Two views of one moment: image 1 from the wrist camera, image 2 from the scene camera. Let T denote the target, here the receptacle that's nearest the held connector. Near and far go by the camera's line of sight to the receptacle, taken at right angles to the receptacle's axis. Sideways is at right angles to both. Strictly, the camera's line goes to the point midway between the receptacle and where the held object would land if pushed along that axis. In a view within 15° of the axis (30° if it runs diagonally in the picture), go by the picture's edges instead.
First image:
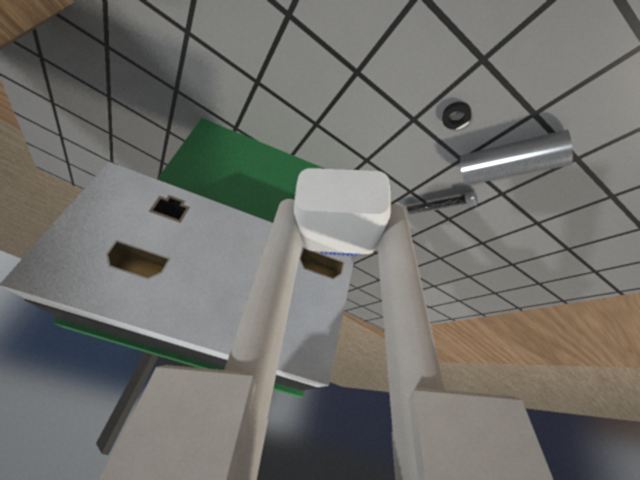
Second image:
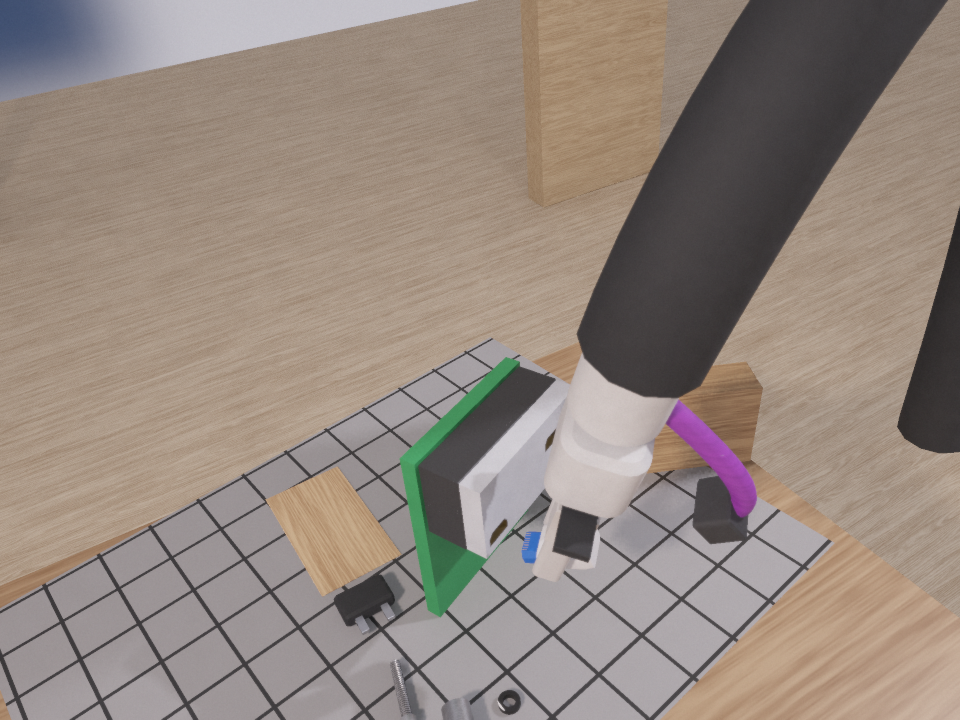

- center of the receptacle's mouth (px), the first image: [321, 264]
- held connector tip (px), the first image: [339, 244]
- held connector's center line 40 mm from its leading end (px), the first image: [341, 204]
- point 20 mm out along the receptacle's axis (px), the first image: [334, 246]
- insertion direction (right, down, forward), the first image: [-0.29, 0.46, 0.84]
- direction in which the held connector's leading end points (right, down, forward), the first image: [0.04, 0.32, 0.95]
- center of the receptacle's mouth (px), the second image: [498, 531]
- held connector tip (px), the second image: [526, 545]
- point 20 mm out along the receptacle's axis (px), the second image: [523, 542]
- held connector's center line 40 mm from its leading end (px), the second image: [582, 546]
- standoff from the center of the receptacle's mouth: 23 mm
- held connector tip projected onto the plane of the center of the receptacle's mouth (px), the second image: [497, 532]
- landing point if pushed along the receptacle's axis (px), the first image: [323, 265]

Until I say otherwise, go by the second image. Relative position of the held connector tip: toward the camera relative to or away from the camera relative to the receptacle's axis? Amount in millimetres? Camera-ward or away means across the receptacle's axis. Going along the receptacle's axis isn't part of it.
toward, 1 mm

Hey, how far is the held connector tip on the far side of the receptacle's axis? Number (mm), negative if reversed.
-1

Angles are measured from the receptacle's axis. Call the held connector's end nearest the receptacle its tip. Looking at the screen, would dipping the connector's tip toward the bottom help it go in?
No

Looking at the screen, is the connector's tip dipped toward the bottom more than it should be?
Yes

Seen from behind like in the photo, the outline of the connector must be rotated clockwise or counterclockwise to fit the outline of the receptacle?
clockwise
